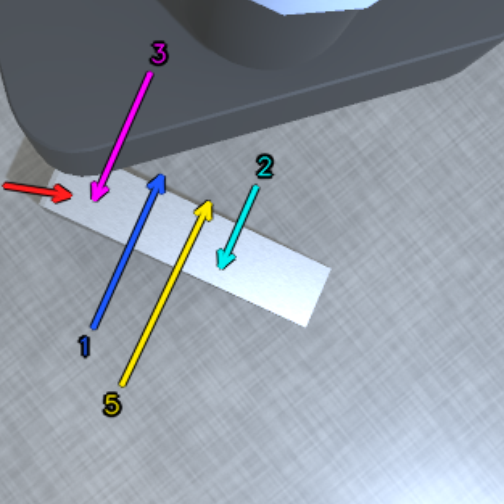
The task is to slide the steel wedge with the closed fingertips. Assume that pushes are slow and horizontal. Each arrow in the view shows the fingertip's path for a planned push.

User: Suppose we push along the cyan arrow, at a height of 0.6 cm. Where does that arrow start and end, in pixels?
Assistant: From [255, 187] to [221, 265]

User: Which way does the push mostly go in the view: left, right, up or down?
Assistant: down

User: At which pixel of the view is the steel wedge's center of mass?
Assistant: [154, 223]

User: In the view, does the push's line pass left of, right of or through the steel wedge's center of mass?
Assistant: Right of it

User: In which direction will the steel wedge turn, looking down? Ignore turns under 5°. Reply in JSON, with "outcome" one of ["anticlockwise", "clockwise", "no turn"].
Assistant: {"outcome": "clockwise"}
